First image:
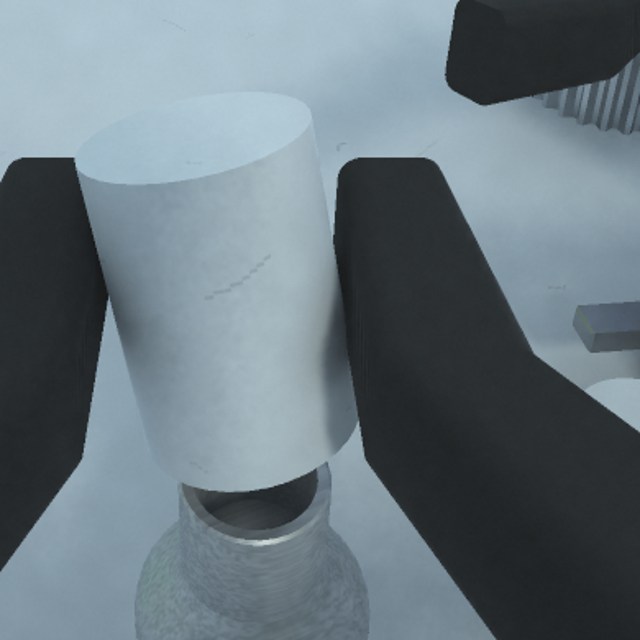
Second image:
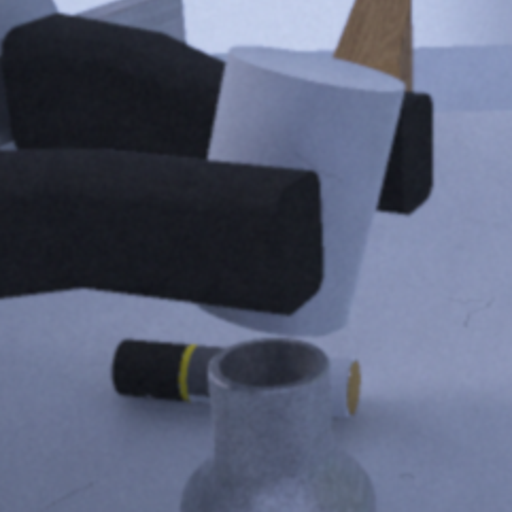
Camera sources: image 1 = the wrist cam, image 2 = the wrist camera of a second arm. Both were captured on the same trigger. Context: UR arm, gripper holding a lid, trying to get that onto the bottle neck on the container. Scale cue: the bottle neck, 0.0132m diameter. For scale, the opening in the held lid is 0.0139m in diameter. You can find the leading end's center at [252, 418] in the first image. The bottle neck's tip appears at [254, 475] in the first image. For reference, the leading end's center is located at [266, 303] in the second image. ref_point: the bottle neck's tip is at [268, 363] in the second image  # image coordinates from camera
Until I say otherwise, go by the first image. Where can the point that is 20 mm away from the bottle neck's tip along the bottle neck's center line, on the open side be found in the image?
[259, 294]

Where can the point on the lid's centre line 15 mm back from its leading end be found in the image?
[218, 256]

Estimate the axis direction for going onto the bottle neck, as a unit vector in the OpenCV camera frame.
[0.00, 0.87, 0.49]

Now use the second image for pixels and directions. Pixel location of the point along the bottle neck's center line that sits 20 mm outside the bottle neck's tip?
[256, 186]

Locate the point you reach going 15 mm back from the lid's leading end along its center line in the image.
[295, 167]

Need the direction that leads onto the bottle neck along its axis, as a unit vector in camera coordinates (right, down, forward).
[0.07, 0.91, 0.40]

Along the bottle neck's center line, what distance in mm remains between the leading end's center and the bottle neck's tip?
6.9 mm

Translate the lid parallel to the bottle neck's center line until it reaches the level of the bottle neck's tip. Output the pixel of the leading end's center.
[269, 362]

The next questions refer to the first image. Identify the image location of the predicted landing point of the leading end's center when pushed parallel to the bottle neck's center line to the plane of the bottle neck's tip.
[251, 475]

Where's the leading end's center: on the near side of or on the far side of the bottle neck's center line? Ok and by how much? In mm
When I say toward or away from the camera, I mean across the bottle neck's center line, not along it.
0.0 mm

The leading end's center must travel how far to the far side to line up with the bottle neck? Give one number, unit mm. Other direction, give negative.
0.0

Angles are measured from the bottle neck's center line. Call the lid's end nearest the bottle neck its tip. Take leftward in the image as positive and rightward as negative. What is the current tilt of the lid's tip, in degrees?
-11°

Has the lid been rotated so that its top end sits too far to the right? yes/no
no

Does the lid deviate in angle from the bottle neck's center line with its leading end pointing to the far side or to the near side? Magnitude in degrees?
11° to the near side

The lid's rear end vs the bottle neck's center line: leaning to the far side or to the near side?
far side
